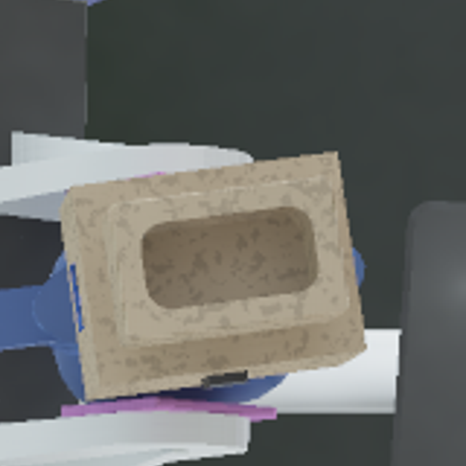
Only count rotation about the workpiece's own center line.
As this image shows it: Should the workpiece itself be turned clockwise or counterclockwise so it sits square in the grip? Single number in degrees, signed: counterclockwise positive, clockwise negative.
-9.2
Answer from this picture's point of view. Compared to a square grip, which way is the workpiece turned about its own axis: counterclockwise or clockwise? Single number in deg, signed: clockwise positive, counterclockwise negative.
-9.2
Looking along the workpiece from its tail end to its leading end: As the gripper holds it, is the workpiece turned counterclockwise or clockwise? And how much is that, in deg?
Clockwise, 9.2°
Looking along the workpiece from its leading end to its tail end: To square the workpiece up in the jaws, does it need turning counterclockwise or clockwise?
Clockwise
